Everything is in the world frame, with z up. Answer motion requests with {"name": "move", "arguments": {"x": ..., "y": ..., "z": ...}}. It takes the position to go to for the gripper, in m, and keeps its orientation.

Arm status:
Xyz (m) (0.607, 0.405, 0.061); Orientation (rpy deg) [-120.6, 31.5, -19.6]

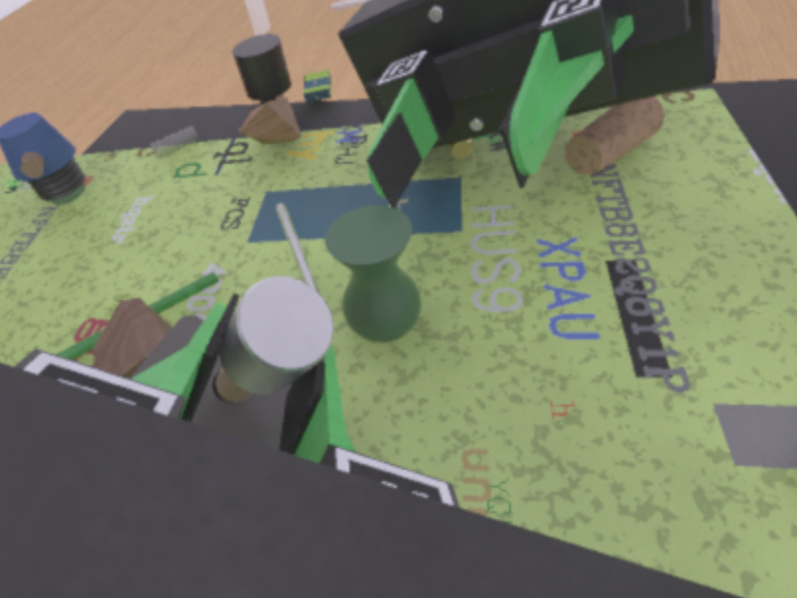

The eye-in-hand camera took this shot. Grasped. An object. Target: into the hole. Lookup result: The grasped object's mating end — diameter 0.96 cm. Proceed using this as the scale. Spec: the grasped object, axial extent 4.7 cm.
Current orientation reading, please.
[-120.6, 31.5, -19.6]
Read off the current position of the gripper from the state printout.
(0.607, 0.405, 0.061)
